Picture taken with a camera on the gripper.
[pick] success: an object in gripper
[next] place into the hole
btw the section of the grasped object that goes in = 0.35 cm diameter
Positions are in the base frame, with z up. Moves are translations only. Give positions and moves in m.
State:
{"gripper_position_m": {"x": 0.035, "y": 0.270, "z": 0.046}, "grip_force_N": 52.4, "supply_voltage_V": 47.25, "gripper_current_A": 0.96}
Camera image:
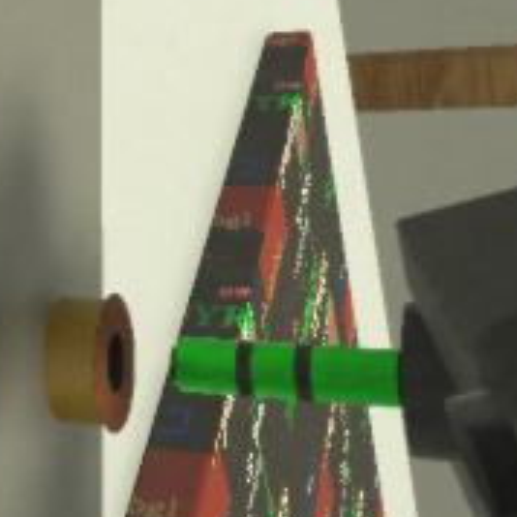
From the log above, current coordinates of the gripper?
{"x": 0.035, "y": 0.270, "z": 0.046}

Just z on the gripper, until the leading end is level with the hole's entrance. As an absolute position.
{"x": 0.035, "y": 0.270, "z": 0.042}

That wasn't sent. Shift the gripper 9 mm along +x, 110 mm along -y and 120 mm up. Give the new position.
{"x": 0.044, "y": 0.160, "z": 0.166}
